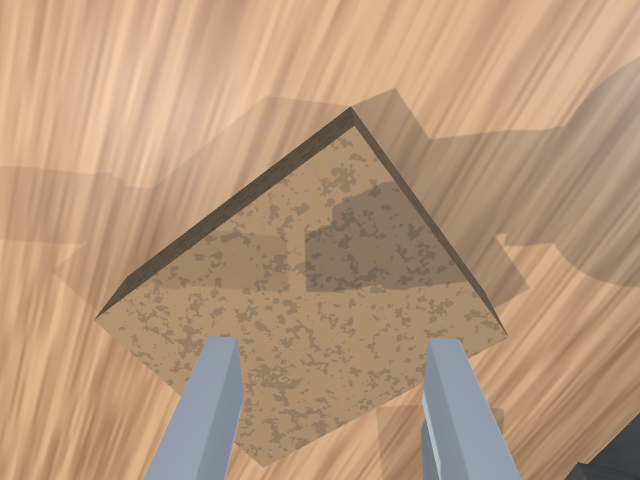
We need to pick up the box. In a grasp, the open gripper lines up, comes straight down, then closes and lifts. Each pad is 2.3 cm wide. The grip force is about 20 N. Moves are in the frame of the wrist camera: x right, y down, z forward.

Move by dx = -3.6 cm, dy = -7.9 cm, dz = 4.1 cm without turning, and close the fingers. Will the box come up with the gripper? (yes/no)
no

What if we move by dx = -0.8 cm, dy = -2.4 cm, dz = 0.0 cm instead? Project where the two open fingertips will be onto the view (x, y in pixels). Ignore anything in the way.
[212, 283] and [396, 285]

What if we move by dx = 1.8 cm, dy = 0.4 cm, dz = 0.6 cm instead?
[307, 378] and [484, 380]
